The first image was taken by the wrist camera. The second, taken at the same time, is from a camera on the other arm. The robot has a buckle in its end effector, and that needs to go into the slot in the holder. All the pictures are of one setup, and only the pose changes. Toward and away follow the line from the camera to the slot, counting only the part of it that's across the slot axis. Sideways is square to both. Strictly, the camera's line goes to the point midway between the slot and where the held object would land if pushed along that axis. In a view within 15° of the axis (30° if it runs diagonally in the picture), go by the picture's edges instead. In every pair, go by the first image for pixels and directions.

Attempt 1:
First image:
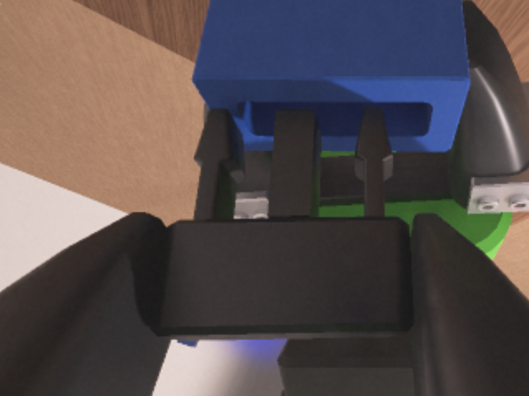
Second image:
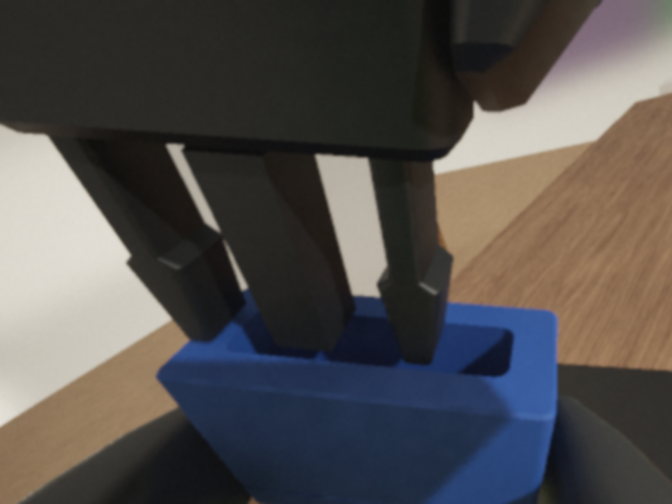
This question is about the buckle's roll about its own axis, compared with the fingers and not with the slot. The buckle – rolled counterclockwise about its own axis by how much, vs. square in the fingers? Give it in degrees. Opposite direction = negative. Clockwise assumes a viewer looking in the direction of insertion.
0
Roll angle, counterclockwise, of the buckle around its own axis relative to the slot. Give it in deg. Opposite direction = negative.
0
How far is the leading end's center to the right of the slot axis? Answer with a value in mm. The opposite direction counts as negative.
-6
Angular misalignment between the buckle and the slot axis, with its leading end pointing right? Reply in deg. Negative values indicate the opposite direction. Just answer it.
-2
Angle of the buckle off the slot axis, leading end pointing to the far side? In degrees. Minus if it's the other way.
-2
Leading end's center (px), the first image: [300, 122]

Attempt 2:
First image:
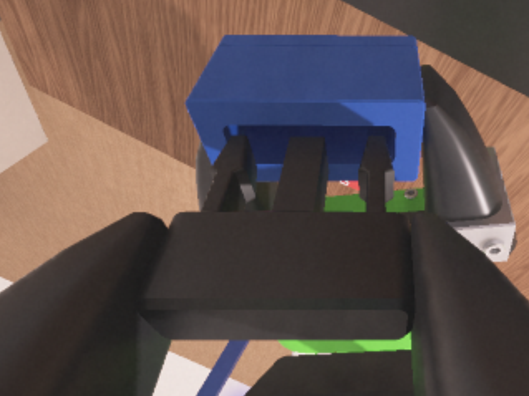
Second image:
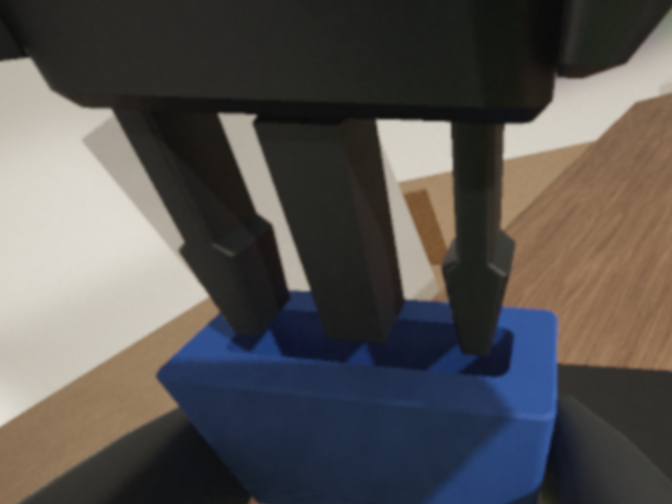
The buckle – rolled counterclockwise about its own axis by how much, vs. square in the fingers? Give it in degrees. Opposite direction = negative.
0
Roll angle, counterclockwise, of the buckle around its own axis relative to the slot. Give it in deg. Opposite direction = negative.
0
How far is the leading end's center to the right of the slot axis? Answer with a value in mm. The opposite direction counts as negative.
0
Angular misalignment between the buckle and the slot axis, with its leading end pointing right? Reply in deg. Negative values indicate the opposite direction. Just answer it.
0
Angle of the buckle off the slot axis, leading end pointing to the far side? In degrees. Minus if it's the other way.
0
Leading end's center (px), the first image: [310, 152]

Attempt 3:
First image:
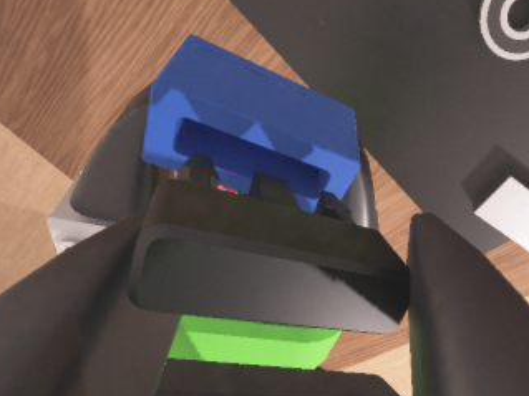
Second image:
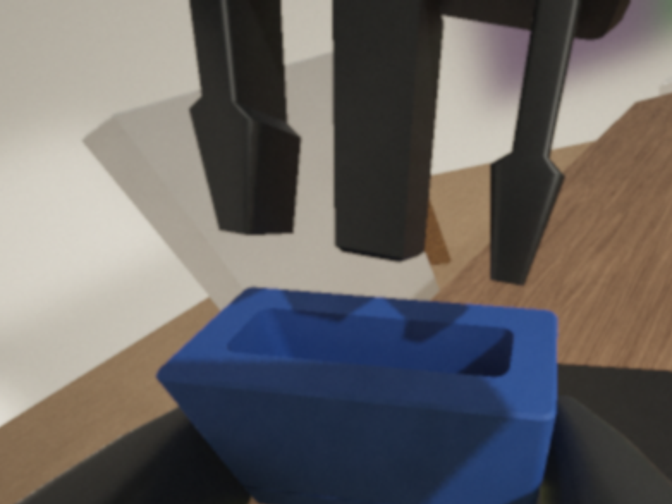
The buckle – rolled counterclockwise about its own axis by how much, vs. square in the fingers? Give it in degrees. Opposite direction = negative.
-25
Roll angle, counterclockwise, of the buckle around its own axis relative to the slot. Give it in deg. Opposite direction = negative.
0
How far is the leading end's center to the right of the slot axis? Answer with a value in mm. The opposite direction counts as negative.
3
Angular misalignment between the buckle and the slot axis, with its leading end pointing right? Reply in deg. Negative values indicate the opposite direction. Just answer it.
-9
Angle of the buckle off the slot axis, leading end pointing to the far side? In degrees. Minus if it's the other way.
20
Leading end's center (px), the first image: [265, 192]

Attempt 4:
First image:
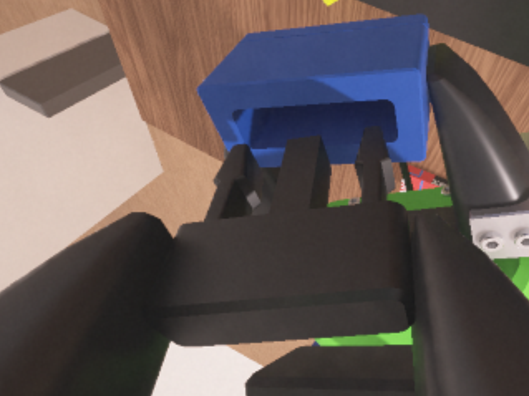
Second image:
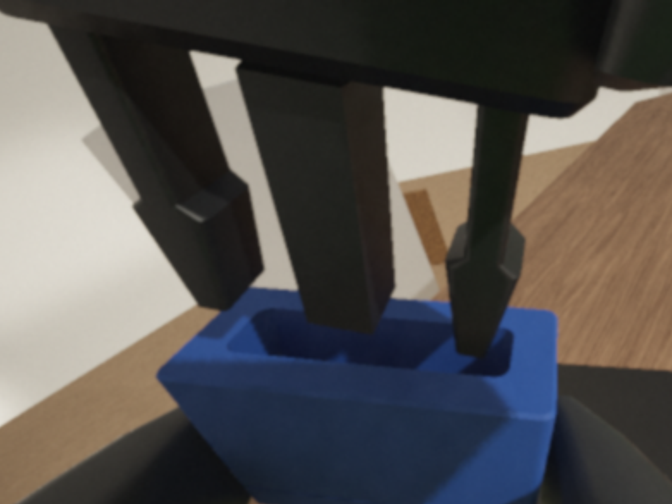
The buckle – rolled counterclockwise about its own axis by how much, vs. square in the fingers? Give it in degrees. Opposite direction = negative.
9
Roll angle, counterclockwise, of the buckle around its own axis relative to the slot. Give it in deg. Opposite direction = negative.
0
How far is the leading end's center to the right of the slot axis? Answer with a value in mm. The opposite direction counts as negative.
1
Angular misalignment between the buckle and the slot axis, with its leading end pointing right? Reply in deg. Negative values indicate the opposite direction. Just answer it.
-8
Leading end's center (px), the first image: [310, 152]
